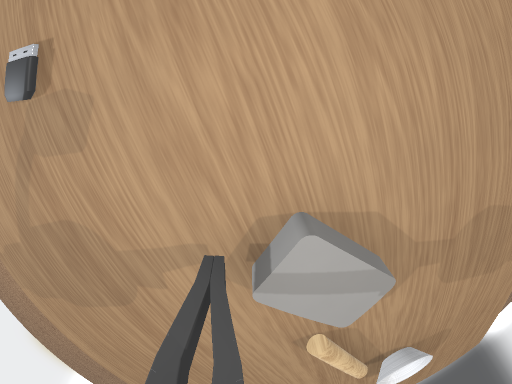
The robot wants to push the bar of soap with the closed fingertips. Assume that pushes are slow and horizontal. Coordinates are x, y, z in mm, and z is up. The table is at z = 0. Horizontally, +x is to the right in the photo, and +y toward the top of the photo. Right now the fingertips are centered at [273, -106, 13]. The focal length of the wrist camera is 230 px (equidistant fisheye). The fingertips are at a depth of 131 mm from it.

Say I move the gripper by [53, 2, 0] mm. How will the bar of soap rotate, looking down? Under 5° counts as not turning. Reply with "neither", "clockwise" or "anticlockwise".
clockwise
